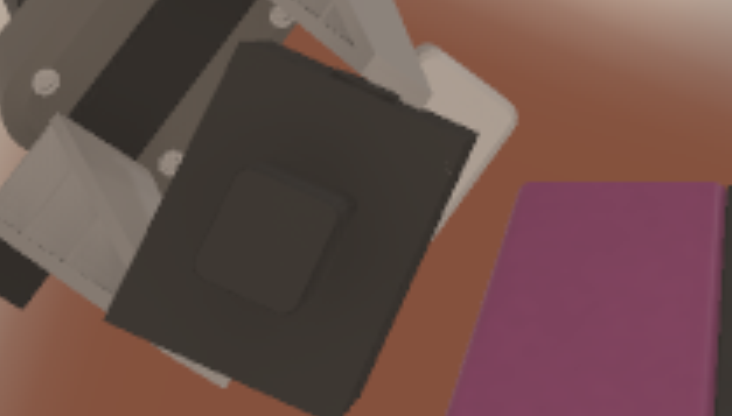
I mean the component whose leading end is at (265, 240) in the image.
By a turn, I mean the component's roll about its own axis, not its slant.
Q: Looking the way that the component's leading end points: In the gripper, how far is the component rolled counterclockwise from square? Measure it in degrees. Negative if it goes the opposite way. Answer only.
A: -11
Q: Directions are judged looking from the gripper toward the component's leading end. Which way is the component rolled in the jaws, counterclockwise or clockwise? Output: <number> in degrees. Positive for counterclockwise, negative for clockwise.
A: -11
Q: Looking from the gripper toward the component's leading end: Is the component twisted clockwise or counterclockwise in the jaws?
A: Clockwise
